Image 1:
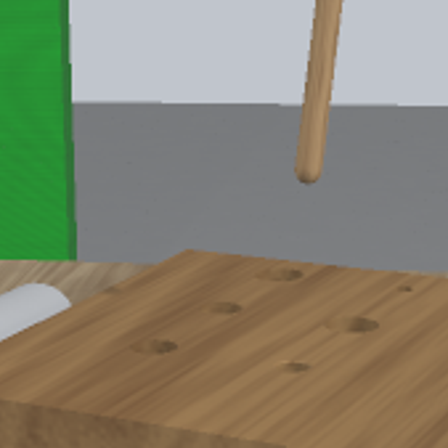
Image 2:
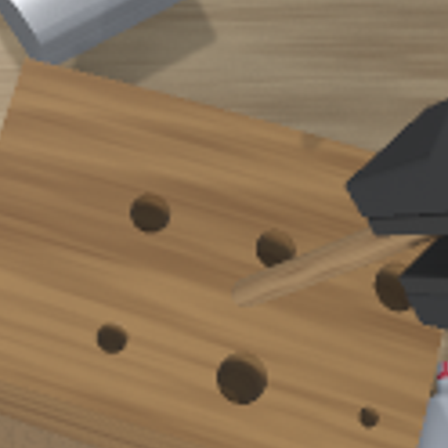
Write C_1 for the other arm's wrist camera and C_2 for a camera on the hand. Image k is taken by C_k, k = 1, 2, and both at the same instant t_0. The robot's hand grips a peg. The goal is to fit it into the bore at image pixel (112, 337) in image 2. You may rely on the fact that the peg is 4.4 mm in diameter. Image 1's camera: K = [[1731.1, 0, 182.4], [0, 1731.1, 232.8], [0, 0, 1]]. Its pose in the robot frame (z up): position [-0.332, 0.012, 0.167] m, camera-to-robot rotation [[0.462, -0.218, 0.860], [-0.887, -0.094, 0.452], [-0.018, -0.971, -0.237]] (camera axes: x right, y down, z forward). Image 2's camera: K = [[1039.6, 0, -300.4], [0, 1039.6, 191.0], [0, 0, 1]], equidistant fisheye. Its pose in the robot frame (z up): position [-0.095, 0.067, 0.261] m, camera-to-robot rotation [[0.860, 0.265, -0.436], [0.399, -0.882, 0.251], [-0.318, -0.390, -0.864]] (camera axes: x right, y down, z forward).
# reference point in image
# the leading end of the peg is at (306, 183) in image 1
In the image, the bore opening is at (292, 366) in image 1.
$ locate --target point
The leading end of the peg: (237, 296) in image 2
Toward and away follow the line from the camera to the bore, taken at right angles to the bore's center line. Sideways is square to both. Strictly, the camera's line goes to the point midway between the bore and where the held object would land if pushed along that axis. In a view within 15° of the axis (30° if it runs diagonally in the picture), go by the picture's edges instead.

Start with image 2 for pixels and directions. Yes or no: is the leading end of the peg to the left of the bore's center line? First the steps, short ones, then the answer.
Leading end at (237, 296), bore at (112, 337)
Gap along the axis ≈ 24.7 mm
Pushed straight in, it lands at (214, 339)
Its miss has a component of 96.1 px right
Scale that way ≈ 5.65 px/mm
Offset = 96.1 / 5.65 = 17.0 mm
=> no
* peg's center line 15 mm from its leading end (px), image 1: (317, 93)
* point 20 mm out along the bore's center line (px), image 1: (291, 239)
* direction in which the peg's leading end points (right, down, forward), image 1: [-0.13, 0.98, -0.18]
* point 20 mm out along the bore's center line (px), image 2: (119, 303)
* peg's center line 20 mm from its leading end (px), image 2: (318, 265)
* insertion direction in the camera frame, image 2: [0.32, 0.39, 0.86]
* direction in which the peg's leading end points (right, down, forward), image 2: [-0.10, 0.29, 0.95]
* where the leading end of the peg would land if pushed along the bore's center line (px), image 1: (306, 332)

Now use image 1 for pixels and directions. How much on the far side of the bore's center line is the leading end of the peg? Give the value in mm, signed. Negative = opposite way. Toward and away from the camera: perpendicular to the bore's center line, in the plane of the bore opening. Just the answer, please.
17.9

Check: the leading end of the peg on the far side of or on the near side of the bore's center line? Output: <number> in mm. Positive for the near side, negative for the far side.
-17.9
